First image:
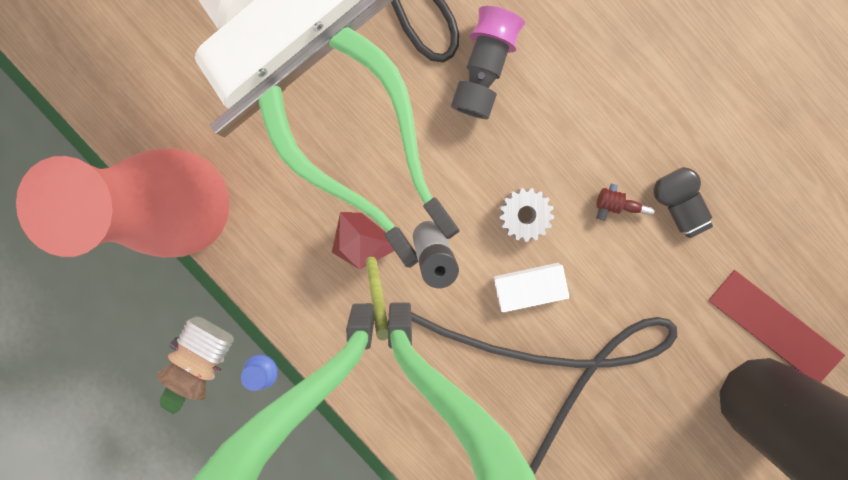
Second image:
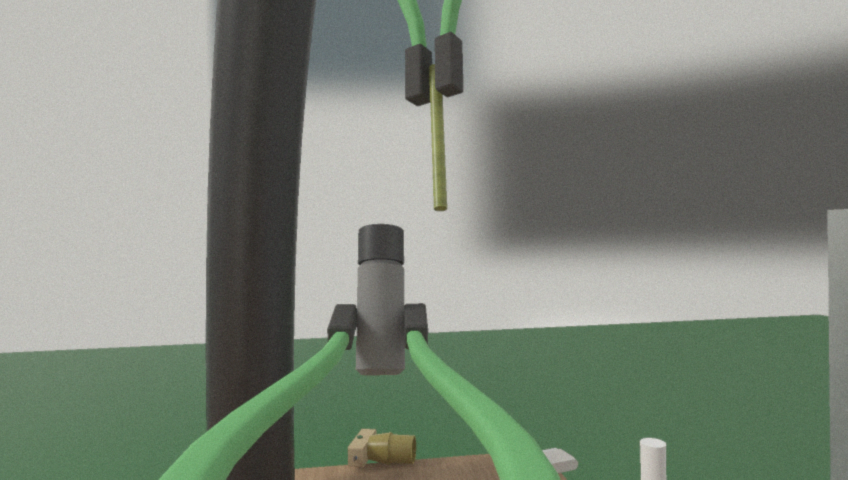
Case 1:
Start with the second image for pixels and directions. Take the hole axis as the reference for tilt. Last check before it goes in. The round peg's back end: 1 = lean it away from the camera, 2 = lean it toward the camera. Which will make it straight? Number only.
2
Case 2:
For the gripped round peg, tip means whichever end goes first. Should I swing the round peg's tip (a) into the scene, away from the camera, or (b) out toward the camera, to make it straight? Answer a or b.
a
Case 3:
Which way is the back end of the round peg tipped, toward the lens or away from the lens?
Away from the lens
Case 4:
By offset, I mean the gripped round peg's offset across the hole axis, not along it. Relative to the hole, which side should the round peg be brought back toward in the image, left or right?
Left
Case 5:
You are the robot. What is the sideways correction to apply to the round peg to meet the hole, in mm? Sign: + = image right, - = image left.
-18 mm
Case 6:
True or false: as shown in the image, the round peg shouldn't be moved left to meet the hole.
False
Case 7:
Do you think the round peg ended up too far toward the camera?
Yes
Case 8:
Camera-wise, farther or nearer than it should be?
Nearer
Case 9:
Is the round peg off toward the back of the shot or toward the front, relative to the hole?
Toward the front
